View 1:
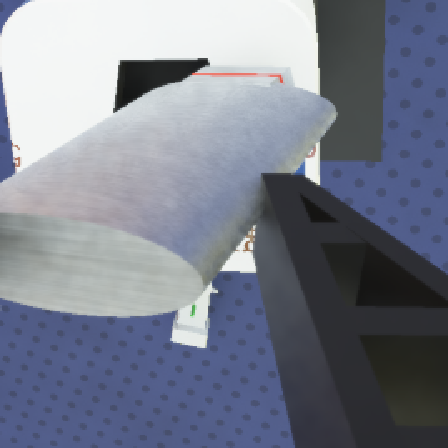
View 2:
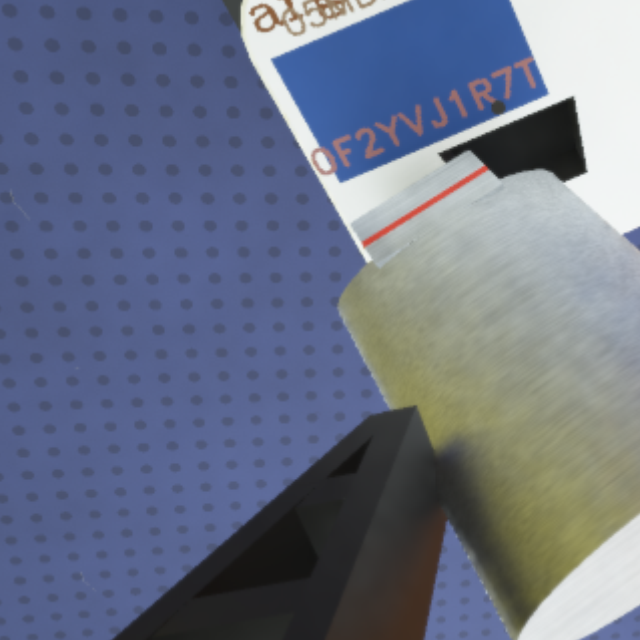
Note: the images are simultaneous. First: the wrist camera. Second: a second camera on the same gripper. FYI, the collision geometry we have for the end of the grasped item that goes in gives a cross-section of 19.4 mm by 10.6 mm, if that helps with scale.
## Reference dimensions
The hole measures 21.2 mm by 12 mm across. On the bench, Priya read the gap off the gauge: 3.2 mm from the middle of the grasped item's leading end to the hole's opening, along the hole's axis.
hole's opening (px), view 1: (165, 89)
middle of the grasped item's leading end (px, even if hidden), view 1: (250, 94)
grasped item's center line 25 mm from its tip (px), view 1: (200, 136)
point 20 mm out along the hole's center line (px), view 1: (148, 136)
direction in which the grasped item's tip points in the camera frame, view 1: [0.46, -0.22, 0.86]
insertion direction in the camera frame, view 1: [0.22, -0.35, 0.91]
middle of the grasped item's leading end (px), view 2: (425, 212)
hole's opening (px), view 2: (521, 159)
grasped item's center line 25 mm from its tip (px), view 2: (491, 295)
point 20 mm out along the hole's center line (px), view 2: (541, 217)
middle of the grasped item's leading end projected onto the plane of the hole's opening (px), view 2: (424, 203)
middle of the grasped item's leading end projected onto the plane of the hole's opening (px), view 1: (251, 87)

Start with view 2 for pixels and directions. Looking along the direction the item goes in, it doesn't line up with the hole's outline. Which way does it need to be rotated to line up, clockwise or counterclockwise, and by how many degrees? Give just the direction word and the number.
clockwise 2.8

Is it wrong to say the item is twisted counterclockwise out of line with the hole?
No

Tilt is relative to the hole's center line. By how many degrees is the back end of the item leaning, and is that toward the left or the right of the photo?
15.8°, toward the right.

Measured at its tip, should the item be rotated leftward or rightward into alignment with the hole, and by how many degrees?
Rightward, 15.8°

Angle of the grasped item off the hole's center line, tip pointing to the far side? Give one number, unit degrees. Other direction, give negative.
-4.1

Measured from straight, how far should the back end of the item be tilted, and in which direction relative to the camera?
4.1°, toward the camera

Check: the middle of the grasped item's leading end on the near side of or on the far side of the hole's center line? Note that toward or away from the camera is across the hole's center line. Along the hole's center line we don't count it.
far side

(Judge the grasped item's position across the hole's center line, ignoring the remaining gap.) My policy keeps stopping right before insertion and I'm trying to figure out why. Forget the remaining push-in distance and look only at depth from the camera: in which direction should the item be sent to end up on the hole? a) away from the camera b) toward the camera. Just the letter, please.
b

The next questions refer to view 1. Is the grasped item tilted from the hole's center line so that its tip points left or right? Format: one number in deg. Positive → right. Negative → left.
15.9
